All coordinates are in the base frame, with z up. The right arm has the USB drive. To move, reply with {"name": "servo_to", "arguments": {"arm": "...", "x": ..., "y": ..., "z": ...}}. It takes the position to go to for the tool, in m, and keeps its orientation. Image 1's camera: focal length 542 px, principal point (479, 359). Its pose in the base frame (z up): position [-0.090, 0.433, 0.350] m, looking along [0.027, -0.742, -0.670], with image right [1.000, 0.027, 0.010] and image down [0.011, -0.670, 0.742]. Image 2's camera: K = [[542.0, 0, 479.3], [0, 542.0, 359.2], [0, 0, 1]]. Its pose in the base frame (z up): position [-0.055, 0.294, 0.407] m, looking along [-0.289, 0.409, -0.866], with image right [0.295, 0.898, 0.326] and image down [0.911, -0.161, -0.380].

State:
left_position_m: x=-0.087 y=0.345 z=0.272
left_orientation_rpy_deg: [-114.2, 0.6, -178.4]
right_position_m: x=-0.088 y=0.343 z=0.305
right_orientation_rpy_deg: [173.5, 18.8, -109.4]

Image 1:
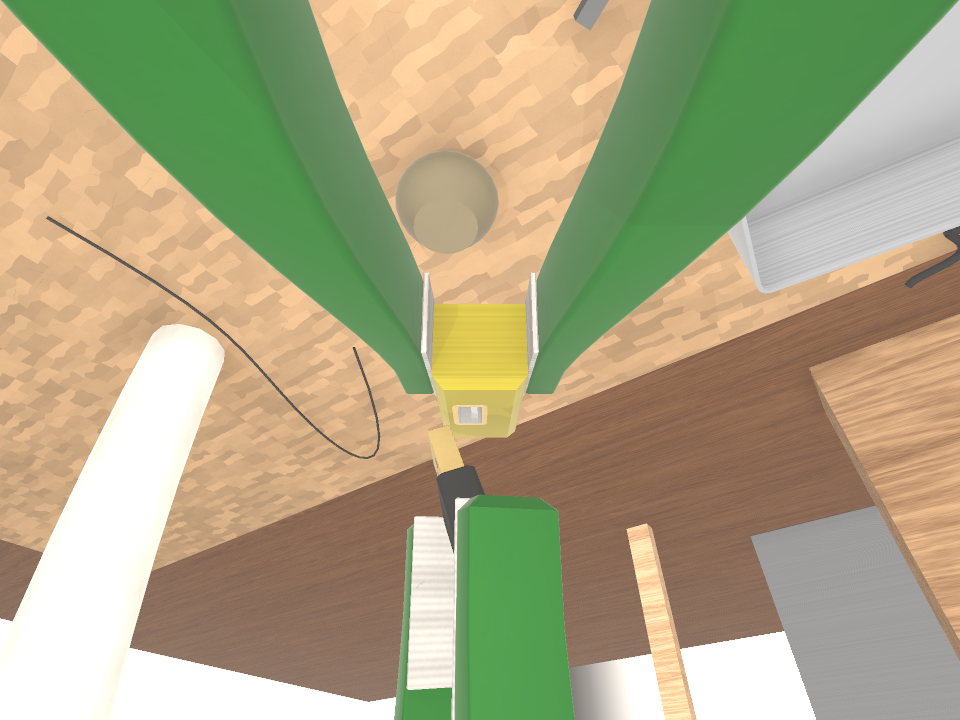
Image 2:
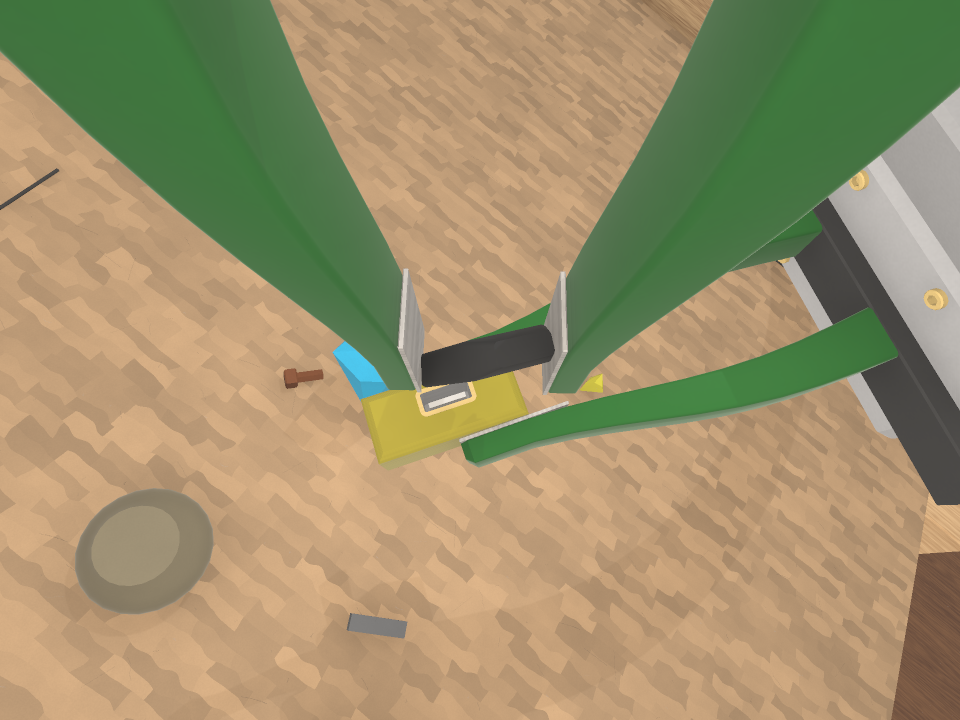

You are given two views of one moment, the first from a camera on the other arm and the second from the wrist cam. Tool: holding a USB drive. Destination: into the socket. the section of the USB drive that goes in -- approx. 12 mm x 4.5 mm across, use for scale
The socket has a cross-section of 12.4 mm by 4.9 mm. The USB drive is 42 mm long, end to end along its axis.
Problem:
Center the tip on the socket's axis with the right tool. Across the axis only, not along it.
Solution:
{"name": "servo_to", "arguments": {"arm": "right", "x": -0.082, "y": 0.343, "z": 0.305}}
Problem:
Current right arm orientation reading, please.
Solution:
[173.5, 18.8, -109.4]
